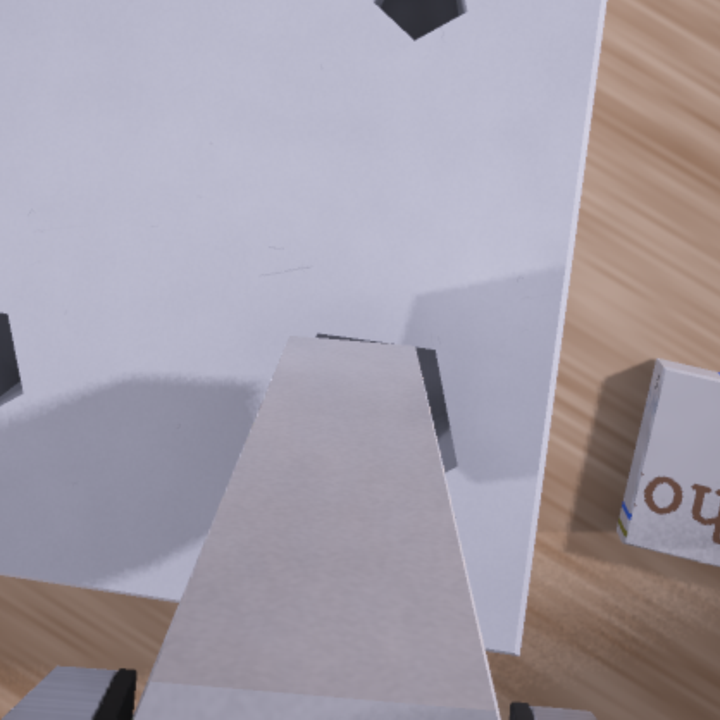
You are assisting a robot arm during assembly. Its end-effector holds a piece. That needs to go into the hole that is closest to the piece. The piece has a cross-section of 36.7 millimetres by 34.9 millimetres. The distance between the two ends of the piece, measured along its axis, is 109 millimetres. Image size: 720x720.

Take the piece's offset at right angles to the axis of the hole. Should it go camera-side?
No.
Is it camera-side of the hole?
Yes.
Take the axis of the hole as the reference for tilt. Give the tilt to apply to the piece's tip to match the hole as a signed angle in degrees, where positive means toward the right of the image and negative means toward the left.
+2°
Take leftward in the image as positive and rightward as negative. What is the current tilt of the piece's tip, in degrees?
2°
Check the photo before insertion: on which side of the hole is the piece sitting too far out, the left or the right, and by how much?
The left, 4 mm
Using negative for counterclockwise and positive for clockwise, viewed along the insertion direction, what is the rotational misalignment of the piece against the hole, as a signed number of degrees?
-3°
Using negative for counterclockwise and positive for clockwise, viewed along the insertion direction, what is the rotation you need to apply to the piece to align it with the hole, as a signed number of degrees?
+3°
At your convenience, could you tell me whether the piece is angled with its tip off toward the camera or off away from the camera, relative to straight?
Away
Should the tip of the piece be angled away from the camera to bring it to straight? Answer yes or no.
no
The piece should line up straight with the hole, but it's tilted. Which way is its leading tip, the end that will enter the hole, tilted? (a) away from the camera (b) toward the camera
a
